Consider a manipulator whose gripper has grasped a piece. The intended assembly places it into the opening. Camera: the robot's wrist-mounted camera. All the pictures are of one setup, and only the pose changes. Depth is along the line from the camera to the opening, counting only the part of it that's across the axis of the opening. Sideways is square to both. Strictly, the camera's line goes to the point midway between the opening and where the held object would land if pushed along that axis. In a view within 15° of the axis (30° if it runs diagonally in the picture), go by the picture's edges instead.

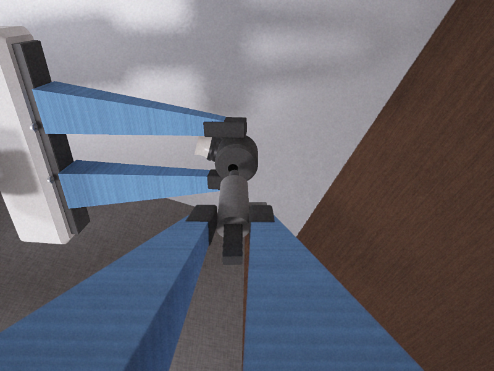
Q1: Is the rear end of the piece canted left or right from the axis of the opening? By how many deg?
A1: right, 3°

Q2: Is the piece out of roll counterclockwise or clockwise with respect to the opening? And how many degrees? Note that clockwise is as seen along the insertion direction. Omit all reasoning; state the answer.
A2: 0°

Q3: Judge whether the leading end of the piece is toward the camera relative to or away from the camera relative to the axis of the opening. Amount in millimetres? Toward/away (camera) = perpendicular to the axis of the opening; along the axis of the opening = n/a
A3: toward, 0.2 mm

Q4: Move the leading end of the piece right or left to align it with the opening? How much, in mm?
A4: left, 1.2 mm

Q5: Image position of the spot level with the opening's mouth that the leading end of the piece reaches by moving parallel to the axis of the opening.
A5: (235, 168)

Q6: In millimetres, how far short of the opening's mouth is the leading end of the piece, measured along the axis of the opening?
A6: 6.6 mm

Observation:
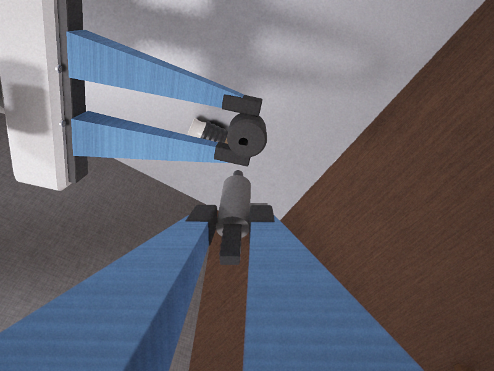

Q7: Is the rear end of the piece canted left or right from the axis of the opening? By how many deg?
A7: 0°

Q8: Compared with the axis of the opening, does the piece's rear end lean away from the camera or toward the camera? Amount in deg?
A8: away, 1°

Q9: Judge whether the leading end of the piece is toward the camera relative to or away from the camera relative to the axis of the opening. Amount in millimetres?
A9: away, 7.7 mm

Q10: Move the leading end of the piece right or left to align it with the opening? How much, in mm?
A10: right, 1.3 mm

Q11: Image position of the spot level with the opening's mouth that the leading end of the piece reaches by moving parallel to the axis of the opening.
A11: (240, 153)

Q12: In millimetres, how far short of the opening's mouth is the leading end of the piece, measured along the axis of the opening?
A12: 28.7 mm

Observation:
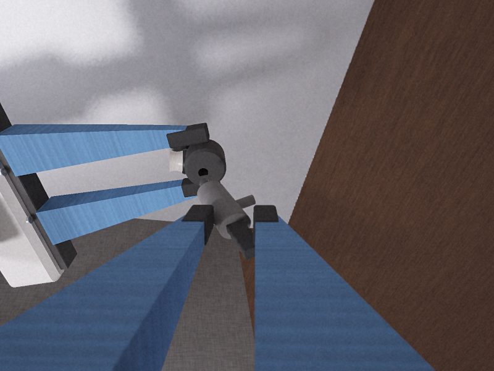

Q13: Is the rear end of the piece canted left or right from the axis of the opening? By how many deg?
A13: right, 15°

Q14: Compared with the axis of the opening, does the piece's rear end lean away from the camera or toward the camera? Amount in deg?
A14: toward, 4°

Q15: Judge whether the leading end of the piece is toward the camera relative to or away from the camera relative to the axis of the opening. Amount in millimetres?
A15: toward, 1.8 mm

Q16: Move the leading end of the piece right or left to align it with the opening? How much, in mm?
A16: left, 0.4 mm

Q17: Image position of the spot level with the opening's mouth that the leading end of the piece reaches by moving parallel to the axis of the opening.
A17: (204, 170)

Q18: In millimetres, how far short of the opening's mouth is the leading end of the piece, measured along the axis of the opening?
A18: 16.5 mm

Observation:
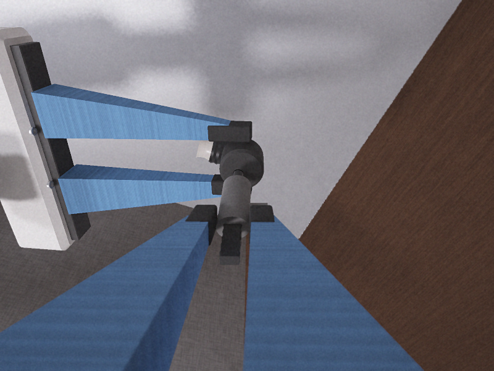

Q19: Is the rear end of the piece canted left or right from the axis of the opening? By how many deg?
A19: 0°

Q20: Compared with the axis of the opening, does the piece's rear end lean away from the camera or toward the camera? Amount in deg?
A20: 0°

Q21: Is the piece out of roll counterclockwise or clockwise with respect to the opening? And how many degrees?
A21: 0°

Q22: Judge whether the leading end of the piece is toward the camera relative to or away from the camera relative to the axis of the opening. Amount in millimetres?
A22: 0.0 mm

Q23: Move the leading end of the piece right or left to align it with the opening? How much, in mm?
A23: 0.0 mm

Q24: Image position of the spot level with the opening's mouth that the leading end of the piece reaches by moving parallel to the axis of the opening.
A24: (238, 174)

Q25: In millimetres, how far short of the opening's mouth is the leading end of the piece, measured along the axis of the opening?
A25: 0.1 mm

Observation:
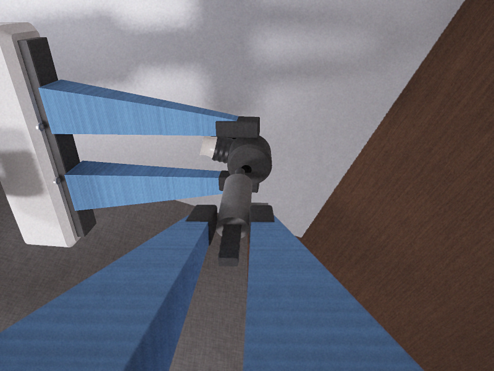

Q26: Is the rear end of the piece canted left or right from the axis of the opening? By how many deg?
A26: left, 1°

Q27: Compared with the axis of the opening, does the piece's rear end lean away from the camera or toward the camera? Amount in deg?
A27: away, 2°

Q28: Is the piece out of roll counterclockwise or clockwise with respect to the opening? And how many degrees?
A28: 0°

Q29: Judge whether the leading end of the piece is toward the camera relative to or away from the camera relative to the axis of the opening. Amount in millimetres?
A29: away, 1.3 mm

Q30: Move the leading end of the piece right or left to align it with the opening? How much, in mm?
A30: right, 3.2 mm

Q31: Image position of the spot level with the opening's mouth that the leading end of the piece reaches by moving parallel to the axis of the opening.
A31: (240, 171)

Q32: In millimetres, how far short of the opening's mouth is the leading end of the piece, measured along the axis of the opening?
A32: 0.8 mm

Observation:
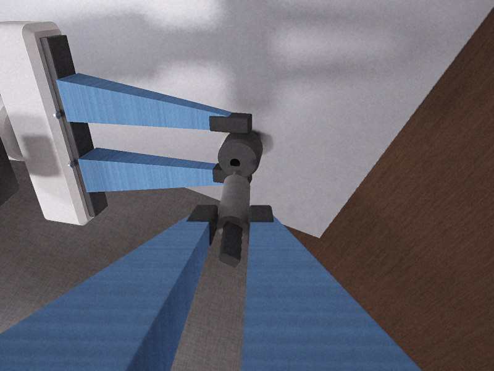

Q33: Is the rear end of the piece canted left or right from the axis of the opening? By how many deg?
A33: right, 7°

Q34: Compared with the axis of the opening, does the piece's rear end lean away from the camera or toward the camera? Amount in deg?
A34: toward, 3°

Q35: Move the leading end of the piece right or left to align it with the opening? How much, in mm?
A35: left, 4.0 mm

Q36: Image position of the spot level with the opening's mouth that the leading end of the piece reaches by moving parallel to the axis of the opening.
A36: (241, 165)

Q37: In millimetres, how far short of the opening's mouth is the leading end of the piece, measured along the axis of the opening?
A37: 11.5 mm

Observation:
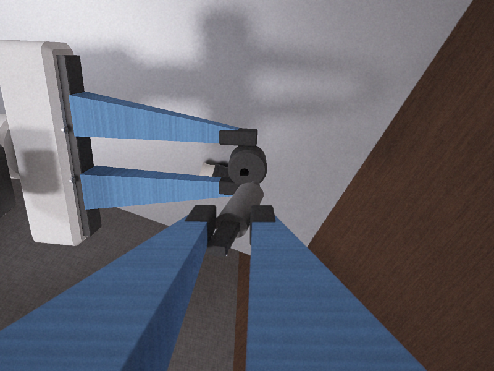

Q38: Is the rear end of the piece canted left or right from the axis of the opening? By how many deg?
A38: left, 12°

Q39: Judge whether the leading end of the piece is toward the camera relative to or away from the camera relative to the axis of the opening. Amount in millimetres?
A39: toward, 1.6 mm

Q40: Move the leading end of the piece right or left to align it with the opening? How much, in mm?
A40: left, 6.5 mm

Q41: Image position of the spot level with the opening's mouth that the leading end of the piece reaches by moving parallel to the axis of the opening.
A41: (255, 170)

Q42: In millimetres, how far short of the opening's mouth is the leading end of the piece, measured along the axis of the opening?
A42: 24.9 mm

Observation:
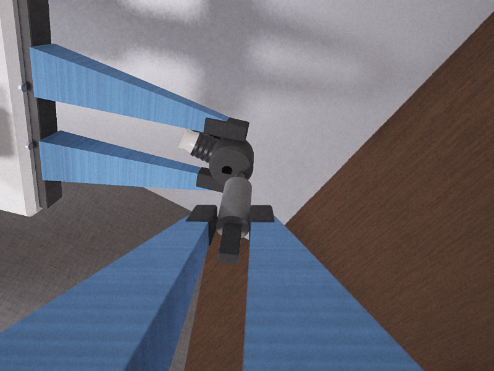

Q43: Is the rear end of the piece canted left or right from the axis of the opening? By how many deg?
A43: left, 1°

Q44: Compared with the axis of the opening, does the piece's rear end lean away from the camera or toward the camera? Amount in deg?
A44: toward, 1°

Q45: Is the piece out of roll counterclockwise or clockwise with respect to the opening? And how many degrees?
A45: counterclockwise, 5°

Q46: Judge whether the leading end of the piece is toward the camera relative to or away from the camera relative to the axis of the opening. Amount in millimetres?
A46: away, 1.5 mm

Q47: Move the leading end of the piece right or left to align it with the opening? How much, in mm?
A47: left, 7.4 mm

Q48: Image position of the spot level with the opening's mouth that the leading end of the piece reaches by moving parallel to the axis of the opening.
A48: (239, 175)

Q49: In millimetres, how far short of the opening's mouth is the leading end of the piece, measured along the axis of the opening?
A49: 1.5 mm
